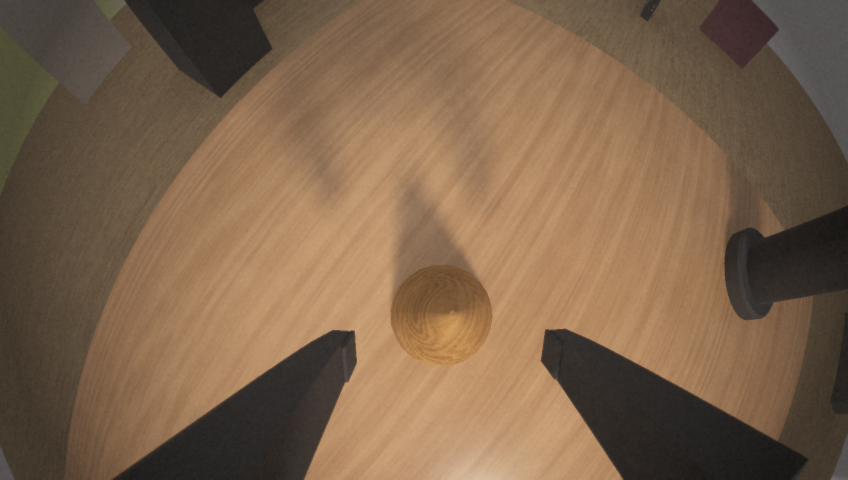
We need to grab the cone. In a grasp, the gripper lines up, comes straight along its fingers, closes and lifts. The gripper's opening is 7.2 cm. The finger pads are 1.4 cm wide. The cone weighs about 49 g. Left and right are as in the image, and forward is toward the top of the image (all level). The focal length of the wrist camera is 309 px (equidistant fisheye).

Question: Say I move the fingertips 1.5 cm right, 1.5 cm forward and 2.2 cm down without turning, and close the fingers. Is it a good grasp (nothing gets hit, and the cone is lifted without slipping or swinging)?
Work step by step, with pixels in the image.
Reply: Open fingertips: [400, 311] and [554, 308]
Their height above the table: 5.2 cm
Way in: clear.
The fingers overlap it by 2.4 cm from their tips.
Width at the pads: 2.1 cm
Once gripped, the pads press on it about 25° from head-on.
Weight: about 49 g
Center of mass: [443, 314]
The pads can hold that.
Answer: Yes
